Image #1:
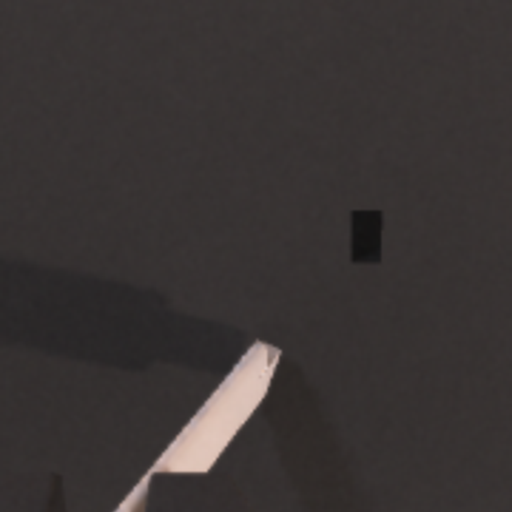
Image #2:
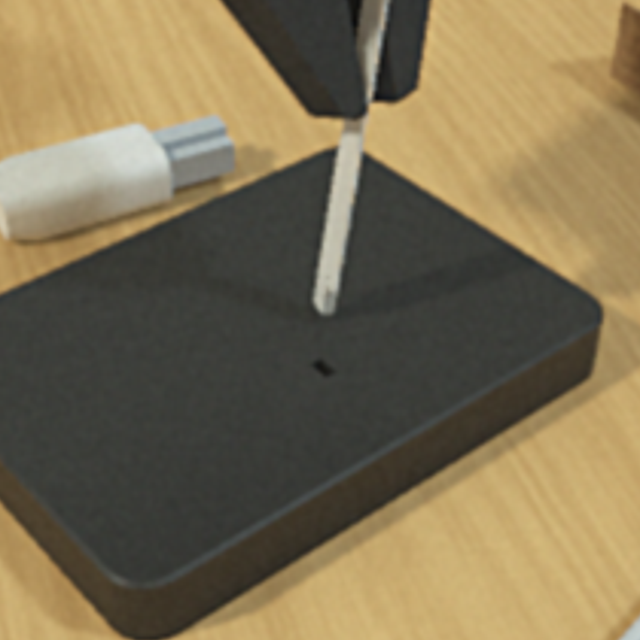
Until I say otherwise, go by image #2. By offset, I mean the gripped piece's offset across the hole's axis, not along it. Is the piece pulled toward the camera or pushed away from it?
pushed

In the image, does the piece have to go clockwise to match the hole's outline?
No.

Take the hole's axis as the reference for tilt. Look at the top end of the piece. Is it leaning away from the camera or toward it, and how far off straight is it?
Away from the camera, 6 degrees

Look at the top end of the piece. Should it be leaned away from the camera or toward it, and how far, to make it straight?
Toward the camera, 6 degrees

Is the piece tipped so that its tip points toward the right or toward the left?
Its tip points toward the left.

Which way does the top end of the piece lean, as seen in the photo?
Right

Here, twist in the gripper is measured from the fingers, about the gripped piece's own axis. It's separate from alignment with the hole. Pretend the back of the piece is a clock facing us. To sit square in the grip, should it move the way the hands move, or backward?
It should move backward, 20°.

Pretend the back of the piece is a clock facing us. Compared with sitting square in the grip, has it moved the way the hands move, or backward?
It has moved the way the hands move, 20°.

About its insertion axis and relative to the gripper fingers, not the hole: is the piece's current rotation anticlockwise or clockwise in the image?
clockwise
